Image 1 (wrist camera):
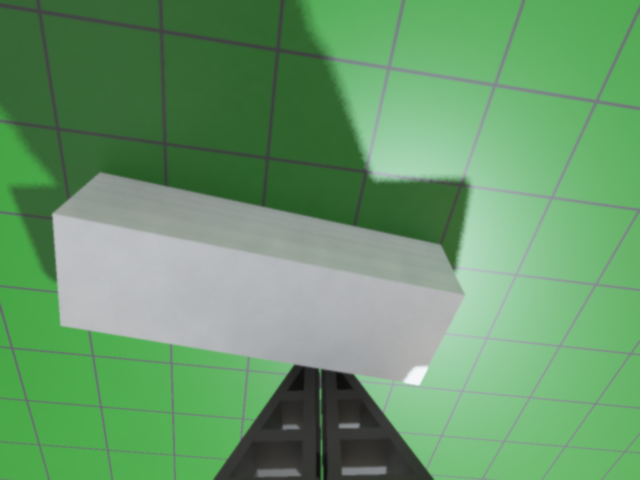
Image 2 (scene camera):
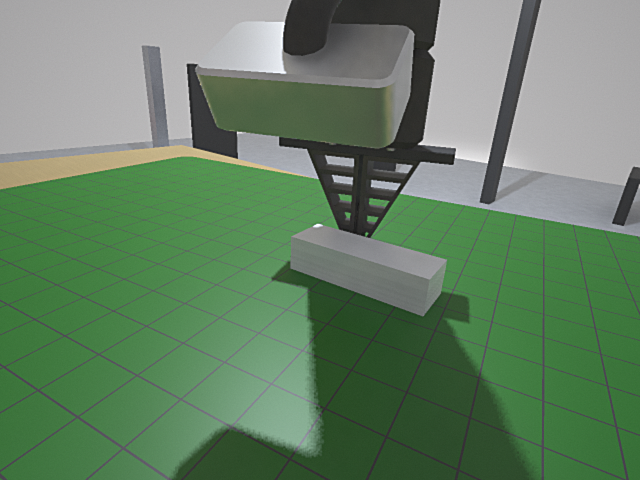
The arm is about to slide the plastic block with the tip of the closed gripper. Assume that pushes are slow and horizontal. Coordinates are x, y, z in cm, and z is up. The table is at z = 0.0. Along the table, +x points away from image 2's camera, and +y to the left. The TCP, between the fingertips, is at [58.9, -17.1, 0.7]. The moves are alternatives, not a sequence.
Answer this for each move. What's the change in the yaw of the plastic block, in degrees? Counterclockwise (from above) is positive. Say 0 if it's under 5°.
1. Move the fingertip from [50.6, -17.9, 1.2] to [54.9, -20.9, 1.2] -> 40
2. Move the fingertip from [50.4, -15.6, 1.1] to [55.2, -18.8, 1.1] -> 34
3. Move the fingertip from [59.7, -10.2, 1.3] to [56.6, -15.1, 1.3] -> 0
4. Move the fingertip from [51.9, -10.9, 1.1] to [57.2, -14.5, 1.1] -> -25
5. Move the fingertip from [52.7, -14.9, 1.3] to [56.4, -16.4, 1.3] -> -24
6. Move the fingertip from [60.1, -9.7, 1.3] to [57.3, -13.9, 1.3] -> 0
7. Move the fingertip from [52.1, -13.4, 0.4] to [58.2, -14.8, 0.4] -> -37
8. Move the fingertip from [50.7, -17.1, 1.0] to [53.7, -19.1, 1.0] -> 21
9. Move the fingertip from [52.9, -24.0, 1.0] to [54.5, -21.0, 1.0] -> 0
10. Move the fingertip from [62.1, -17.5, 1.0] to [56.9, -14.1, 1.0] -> 25
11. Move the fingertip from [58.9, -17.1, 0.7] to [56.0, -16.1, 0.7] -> 21
